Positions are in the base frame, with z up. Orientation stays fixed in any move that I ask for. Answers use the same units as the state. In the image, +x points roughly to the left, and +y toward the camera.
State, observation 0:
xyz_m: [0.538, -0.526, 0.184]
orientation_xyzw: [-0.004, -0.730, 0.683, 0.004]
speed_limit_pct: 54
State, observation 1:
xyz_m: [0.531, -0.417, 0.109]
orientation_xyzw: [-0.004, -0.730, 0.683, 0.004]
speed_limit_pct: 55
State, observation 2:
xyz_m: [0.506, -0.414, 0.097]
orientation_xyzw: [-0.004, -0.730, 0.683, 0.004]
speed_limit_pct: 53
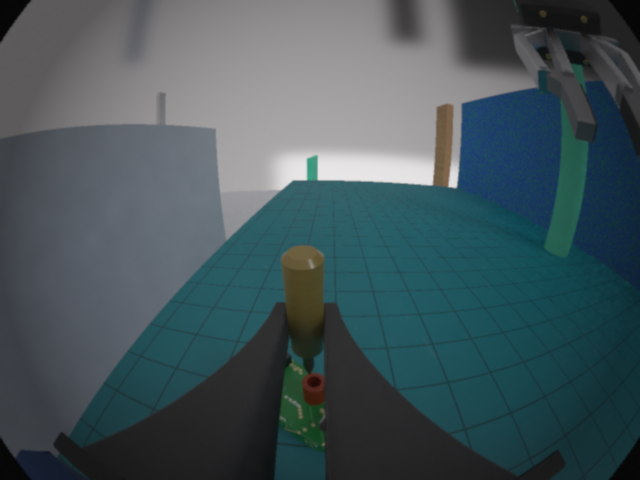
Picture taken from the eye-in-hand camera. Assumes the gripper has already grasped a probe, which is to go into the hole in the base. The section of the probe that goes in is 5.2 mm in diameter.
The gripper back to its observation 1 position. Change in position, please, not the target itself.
[0.025, -0.003, 0.012]
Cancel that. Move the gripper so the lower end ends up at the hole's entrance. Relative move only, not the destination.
[-0.002, 0.001, -0.005]
